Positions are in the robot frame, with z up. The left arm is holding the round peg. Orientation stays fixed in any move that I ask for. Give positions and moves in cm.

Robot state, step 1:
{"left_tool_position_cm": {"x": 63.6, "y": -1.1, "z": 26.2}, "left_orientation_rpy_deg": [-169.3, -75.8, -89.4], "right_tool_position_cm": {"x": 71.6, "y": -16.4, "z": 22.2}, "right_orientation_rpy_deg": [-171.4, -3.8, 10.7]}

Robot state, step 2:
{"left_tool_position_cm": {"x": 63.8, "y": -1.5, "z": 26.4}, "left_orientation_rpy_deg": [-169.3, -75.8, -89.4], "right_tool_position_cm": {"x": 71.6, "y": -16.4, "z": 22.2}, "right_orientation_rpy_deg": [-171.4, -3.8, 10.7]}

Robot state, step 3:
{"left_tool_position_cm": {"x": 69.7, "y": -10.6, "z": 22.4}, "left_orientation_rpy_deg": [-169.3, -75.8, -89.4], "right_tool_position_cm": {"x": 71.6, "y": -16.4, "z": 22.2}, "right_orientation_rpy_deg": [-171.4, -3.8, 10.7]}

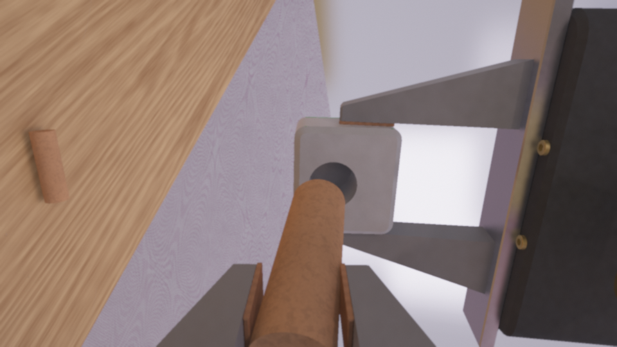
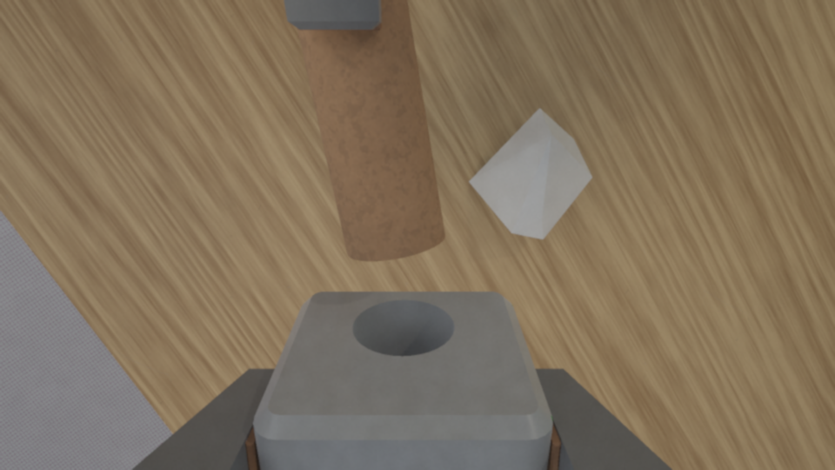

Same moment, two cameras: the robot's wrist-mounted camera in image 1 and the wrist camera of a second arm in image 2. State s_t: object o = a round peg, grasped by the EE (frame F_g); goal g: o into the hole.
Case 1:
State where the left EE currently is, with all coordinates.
{"x": 69.7, "y": -10.6, "z": 22.4}
